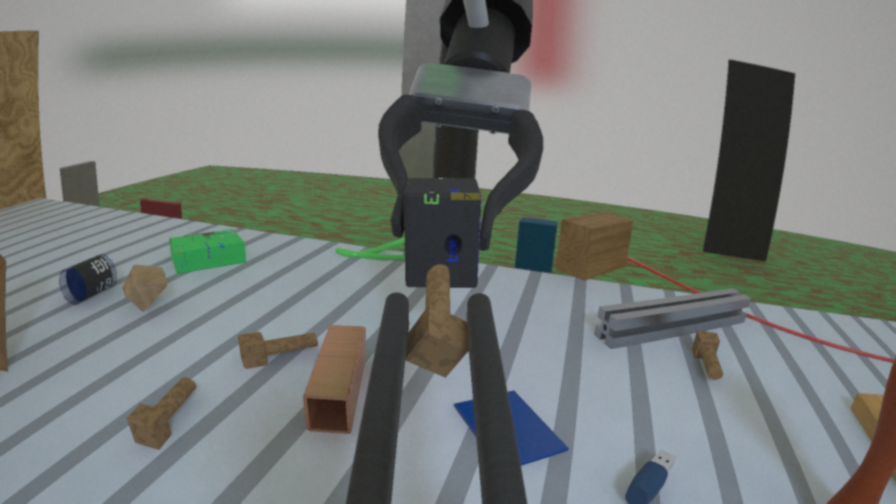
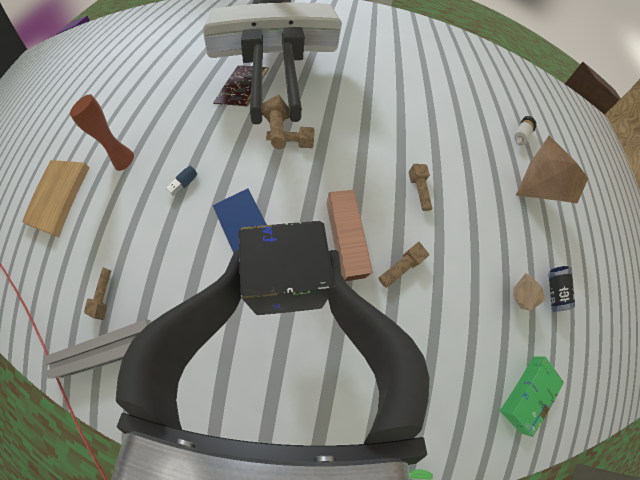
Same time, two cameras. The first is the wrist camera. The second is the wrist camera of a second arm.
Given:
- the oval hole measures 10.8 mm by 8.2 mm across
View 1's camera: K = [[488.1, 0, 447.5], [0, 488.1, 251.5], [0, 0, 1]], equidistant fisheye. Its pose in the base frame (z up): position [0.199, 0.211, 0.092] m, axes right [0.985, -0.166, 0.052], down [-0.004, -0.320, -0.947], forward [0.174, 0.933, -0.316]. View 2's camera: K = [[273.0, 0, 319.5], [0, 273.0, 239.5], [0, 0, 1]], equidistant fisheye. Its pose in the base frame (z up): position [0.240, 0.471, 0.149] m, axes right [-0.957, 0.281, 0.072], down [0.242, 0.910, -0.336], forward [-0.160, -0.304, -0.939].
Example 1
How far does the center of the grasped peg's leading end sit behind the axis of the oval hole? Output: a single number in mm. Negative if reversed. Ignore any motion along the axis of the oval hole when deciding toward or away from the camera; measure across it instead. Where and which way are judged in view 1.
-11.7

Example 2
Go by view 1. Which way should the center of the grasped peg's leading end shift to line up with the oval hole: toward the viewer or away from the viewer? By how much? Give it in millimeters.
away, 11.7 mm

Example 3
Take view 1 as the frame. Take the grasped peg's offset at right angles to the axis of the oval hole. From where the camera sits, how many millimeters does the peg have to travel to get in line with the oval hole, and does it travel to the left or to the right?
6.7 mm, to the right

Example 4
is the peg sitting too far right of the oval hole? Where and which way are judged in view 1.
no

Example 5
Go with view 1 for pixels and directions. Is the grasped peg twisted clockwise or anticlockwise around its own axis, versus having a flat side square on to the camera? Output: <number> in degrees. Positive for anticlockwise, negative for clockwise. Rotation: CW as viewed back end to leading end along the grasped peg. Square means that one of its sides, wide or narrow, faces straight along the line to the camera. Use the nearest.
-31

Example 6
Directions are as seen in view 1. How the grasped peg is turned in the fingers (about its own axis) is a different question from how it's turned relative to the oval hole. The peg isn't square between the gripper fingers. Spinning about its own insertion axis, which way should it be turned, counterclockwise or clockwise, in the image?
counterclockwise

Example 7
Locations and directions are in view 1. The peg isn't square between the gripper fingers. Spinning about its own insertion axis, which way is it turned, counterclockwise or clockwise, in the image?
clockwise

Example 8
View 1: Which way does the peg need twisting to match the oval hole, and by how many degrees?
Counterclockwise, 31°

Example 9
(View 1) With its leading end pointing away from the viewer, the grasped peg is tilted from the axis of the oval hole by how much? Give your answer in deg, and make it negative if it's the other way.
-7

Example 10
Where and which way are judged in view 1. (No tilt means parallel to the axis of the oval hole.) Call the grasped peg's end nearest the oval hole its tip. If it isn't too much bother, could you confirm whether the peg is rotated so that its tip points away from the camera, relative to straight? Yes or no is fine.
No
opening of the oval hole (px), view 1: [453, 245]
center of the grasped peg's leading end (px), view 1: [437, 275]
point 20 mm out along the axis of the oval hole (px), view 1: [454, 262]
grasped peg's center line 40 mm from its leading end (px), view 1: [437, 349]
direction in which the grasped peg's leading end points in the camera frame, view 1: [-0.02, -0.50, 0.87]
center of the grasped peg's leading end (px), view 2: [278, 143]
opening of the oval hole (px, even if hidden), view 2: [271, 246]
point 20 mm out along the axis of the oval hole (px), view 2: [269, 211]
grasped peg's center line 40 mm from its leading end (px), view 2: [275, 107]
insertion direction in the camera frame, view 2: [0.14, 0.91, -0.39]
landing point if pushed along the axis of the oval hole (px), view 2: [285, 235]
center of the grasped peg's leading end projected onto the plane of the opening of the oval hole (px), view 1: [438, 222]

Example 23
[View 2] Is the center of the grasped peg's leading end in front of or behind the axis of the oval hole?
in front

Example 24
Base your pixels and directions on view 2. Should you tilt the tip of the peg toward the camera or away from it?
away
